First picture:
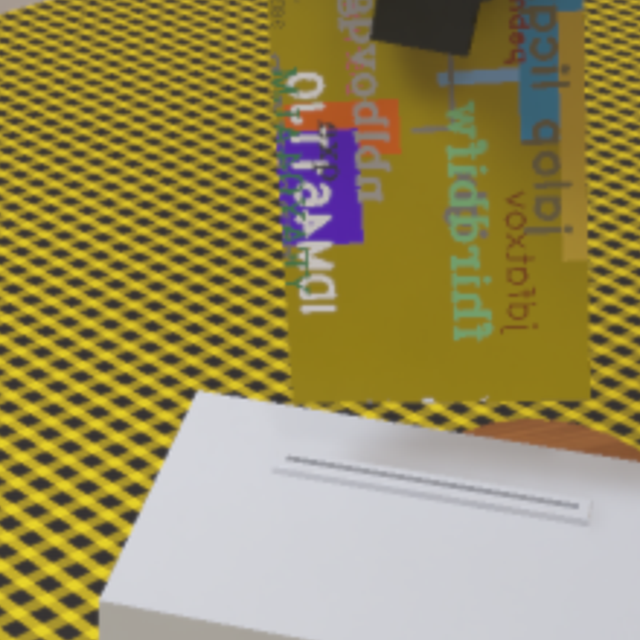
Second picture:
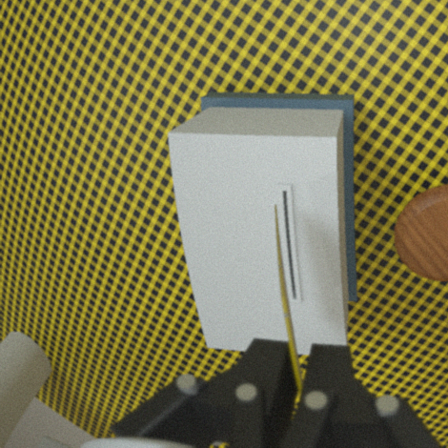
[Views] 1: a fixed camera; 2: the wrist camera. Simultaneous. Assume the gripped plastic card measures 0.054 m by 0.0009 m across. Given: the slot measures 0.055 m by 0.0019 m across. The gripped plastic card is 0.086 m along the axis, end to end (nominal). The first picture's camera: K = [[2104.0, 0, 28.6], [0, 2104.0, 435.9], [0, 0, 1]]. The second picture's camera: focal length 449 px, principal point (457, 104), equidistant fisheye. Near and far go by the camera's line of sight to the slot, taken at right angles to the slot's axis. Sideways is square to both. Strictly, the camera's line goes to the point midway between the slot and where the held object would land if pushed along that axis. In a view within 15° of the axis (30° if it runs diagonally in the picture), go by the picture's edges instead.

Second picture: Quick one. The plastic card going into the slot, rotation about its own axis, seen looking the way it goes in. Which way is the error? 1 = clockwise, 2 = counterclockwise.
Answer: 2
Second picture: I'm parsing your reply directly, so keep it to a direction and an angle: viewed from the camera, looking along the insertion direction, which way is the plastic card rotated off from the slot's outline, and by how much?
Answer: counterclockwise 2.1°
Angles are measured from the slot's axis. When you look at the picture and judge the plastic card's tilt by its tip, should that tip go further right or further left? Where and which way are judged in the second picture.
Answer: The tip should go further right.
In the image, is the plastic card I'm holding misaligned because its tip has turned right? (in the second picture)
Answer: No
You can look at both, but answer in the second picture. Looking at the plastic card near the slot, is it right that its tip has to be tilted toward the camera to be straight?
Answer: Yes
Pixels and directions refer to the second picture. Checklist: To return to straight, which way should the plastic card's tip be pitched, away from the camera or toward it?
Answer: The tip should be pitched 13.3° toward the camera.
